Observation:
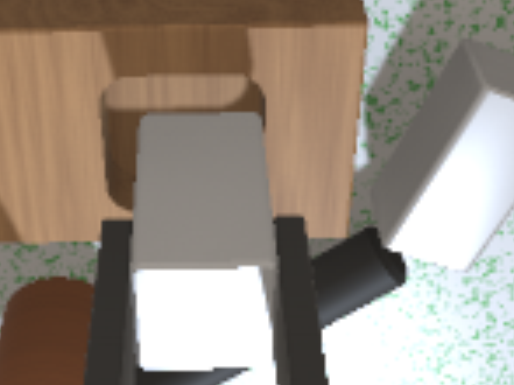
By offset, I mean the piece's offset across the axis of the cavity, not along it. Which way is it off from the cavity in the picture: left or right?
Right
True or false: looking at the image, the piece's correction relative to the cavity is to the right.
False
